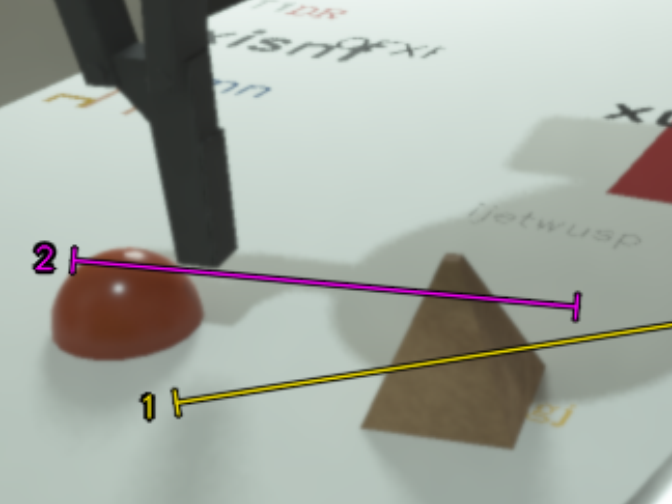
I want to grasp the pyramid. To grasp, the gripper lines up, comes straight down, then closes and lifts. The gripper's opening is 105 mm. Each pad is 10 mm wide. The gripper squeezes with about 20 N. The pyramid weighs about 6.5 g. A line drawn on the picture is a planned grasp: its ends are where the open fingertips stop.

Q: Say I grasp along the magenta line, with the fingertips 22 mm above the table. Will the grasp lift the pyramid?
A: Yes
